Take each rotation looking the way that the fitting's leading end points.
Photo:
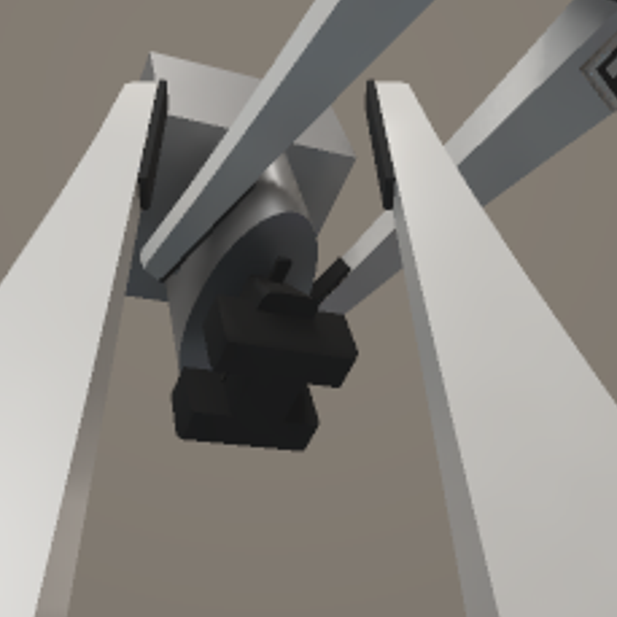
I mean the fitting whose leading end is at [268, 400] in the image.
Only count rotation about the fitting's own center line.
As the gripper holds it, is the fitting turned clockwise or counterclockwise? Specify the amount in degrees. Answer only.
28° clockwise
